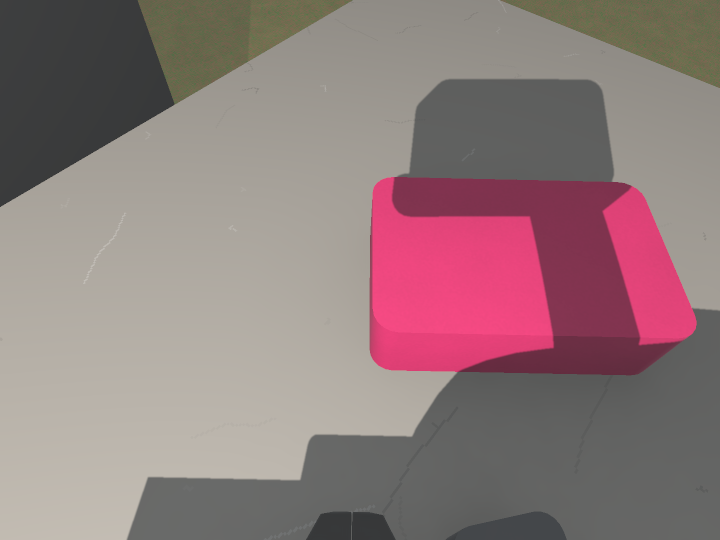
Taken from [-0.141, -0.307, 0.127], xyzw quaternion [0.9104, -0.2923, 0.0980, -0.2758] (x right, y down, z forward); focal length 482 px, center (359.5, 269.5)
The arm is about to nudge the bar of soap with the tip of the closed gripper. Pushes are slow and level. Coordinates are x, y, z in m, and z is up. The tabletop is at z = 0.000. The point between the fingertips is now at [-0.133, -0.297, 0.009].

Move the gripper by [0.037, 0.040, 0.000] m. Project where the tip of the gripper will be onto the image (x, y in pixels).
[377, 305]

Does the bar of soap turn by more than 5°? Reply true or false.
true

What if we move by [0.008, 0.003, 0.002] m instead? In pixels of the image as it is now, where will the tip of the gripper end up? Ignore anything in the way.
[373, 486]
